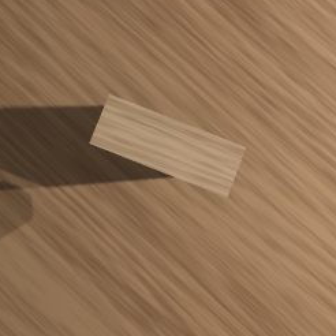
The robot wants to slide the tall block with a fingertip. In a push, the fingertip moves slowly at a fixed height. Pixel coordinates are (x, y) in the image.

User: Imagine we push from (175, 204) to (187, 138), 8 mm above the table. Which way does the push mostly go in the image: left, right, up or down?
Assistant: up

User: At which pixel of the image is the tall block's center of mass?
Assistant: (171, 141)

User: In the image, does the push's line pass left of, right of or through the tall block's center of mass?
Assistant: Right of it

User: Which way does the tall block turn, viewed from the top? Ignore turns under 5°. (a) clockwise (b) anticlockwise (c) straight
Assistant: b
